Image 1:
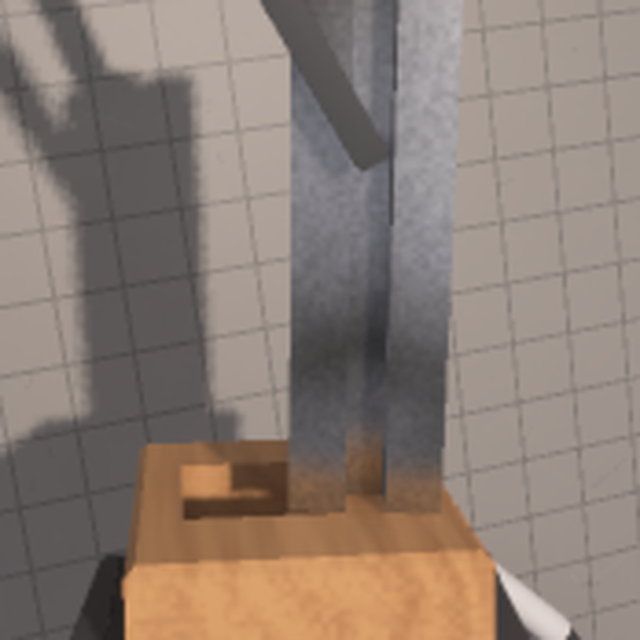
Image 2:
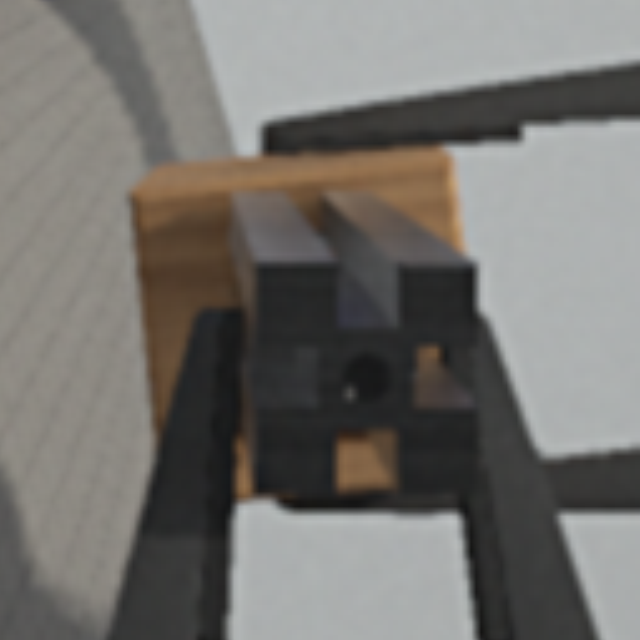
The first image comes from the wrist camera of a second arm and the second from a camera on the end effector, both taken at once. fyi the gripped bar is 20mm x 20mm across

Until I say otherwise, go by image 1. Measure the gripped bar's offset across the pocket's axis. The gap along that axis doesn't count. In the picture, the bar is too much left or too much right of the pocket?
Too much right

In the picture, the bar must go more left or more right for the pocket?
More left

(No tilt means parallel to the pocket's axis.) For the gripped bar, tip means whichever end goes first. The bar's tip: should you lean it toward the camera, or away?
toward

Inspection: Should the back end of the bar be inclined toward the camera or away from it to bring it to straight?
The back end should be inclined 4° away from the camera.

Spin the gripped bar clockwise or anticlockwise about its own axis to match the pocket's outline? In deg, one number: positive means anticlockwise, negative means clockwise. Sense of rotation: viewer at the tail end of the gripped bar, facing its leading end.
7

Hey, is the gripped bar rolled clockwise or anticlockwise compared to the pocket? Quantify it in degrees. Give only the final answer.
7° clockwise
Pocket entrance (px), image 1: [253, 488]
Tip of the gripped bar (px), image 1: [361, 480]
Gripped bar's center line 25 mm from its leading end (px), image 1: [365, 312]
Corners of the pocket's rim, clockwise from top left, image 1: [181, 466], [316, 460], [334, 513], [181, 519]
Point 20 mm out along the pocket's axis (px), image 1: [250, 352]
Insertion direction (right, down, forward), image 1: [0.02, 0.98, 0.18]
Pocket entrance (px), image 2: [304, 373]
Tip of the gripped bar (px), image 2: [301, 263]
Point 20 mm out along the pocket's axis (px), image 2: [305, 409]
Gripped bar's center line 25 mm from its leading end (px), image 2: [316, 290]
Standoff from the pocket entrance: 1.0 mm
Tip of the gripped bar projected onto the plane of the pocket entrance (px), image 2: [301, 262]
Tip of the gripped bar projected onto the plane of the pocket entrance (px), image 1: [361, 487]
